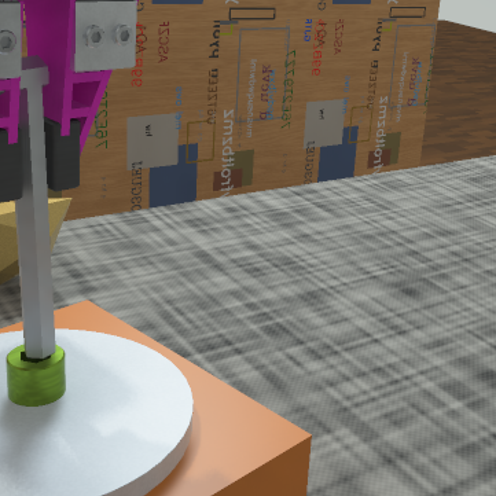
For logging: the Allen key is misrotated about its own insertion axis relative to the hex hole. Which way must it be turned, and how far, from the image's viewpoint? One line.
clockwise 7.7 degrees
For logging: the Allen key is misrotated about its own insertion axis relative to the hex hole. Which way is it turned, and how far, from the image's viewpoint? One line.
counterclockwise 7.7 degrees
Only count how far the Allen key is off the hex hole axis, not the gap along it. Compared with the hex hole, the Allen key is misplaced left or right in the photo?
Right
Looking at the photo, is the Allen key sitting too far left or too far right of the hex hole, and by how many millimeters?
Too far right, 1 mm
